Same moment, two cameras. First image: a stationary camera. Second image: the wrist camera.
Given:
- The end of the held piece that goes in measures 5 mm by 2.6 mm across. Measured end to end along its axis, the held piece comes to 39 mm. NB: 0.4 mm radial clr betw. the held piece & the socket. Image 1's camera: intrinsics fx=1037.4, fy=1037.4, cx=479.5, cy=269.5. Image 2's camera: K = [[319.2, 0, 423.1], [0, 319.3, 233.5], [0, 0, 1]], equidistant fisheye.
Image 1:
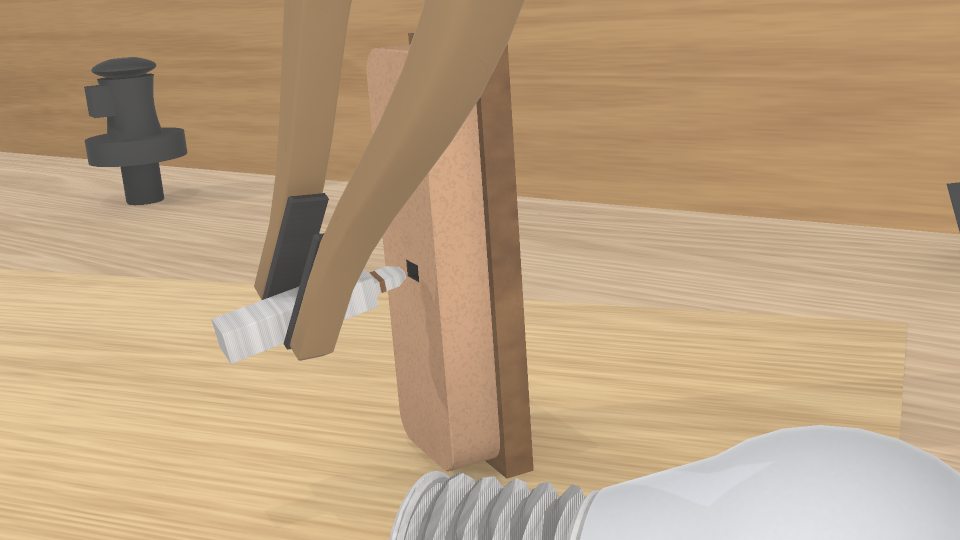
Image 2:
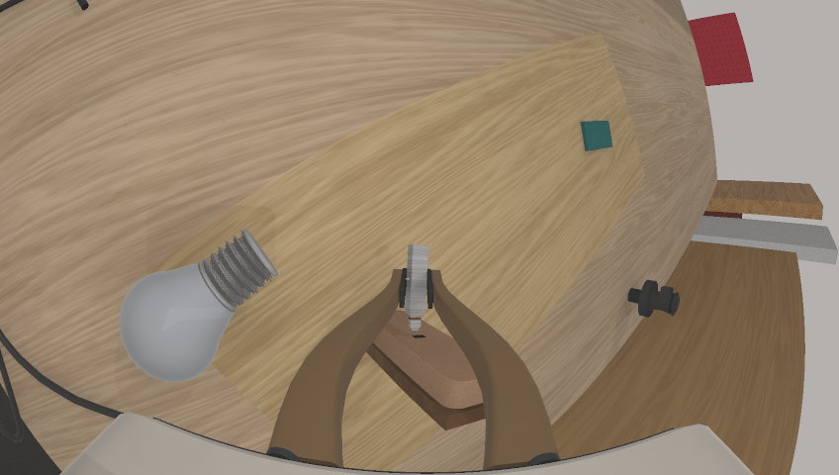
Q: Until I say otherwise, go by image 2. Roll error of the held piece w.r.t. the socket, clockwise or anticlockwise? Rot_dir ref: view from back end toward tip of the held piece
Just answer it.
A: clockwise
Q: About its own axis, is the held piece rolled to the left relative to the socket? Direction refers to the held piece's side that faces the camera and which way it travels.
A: yes
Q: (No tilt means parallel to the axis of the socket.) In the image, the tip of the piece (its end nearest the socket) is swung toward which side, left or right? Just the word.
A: right
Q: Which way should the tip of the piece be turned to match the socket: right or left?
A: Left
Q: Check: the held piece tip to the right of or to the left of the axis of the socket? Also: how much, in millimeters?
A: left, 2.5 mm
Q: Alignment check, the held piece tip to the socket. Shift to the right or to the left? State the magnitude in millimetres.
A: right, 2.5 mm
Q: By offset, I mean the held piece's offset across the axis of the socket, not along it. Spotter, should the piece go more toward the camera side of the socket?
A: No
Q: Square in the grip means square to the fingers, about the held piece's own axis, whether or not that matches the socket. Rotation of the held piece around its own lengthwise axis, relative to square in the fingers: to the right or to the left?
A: right
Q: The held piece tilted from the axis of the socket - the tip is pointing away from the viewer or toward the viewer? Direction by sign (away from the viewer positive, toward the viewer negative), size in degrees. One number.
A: -8
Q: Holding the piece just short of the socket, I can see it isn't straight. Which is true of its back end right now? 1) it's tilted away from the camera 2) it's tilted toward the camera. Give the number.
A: 1
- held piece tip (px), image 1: (402, 272)
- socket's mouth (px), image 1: (412, 270)
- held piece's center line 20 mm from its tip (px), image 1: (311, 307)
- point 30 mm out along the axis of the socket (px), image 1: (272, 299)
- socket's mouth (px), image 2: (418, 336)
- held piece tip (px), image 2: (414, 330)
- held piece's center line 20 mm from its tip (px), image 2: (416, 286)
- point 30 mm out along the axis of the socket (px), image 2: (427, 273)
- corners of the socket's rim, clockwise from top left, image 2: (411, 335), (422, 334), (425, 337), (415, 338)
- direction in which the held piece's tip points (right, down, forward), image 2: [-0.05, 0.99, -0.12]
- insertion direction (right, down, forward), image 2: [-0.13, 0.99, 0.02]
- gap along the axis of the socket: 3.7 mm
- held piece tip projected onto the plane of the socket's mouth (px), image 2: (413, 337)
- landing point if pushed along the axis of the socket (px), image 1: (419, 269)
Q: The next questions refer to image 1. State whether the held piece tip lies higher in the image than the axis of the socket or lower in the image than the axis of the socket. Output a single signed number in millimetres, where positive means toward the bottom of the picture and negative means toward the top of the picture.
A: -0.1
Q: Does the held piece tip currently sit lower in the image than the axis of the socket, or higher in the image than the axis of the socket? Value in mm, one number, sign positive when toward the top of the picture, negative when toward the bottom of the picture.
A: 0.1
